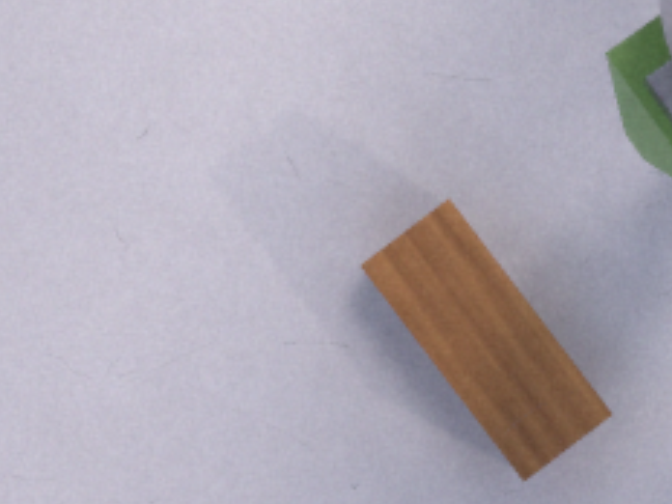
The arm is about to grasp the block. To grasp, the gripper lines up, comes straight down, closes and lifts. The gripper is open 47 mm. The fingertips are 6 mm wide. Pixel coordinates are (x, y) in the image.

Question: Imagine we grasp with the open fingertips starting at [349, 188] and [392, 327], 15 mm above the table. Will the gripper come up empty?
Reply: Yes
